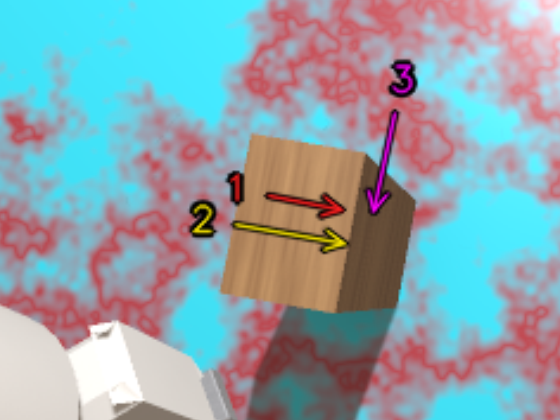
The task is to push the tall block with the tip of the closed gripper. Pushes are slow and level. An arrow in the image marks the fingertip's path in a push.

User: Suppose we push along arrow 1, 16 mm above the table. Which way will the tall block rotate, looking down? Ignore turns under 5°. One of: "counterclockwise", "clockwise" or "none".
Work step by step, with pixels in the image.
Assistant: The push goes from (268, 195) to (341, 209).
In the image, it goes mostly right.
The center of mass is at (338, 237). Projected to the push's height, it's at (361, 245).
The push's line passes above the center of mass.
Pushing right, above the center of mass, turns it clockwise.
Answer: clockwise
